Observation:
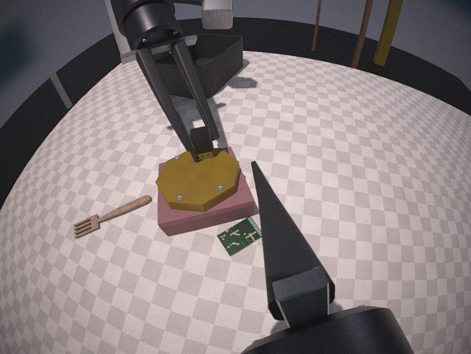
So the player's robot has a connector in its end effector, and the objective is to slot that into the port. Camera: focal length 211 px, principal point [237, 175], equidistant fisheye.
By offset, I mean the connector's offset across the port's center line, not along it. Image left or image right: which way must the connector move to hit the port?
Image left

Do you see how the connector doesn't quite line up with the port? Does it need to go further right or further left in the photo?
It needs to go further left.

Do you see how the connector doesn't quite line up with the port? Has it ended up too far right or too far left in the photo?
It's ended up too far right.

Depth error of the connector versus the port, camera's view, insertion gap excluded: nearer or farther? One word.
nearer

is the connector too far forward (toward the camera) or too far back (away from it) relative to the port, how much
too far forward, 3 mm
